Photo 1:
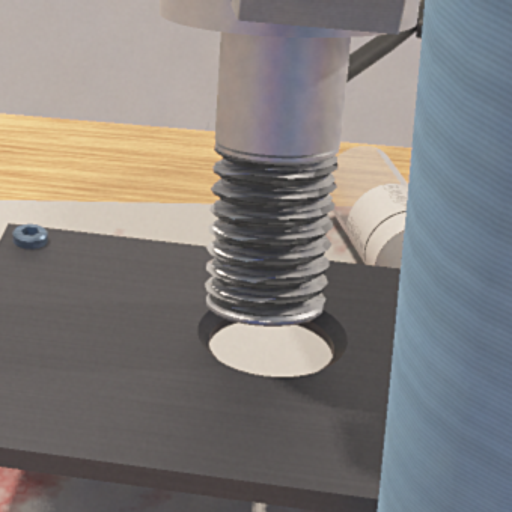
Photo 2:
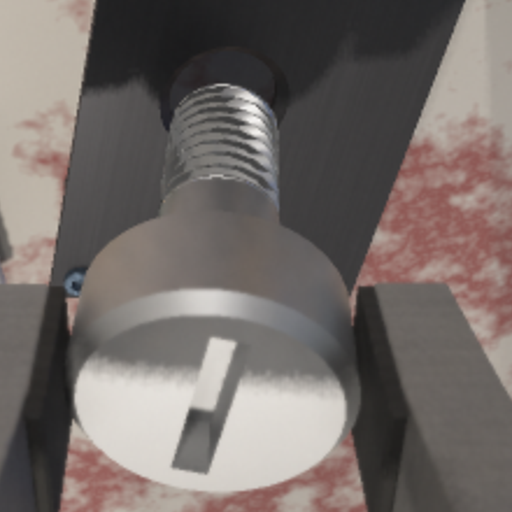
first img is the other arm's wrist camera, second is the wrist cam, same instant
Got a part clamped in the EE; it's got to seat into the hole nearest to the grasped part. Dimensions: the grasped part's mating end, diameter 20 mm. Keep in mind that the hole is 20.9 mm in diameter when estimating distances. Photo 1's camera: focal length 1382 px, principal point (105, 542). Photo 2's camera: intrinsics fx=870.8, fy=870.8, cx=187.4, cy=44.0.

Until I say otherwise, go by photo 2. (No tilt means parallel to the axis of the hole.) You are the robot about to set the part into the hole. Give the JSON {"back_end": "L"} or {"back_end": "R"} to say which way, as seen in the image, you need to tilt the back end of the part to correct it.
{"back_end": "R"}
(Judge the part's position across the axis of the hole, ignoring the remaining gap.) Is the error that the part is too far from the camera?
Yes
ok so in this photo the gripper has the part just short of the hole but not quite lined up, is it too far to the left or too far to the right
too far to the left
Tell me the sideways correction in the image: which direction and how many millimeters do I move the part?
Right, 1 mm
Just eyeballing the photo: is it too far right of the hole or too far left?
It's too far left.
